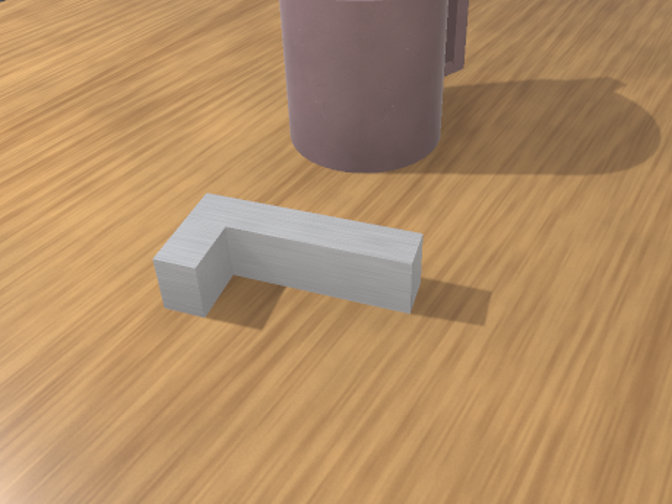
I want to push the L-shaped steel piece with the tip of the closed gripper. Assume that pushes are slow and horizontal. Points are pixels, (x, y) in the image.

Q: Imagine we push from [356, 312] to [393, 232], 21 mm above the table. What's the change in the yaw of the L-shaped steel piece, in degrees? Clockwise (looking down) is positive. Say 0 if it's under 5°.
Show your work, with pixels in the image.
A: In the image, it goes mostly up.
The center of mass is at [281, 254]. Projected to the push's height, it's at [280, 241].
The push's line passes right of the center of mass.
Pushing up, right of the center of mass, turns it counterclockwise.
Answer: -30
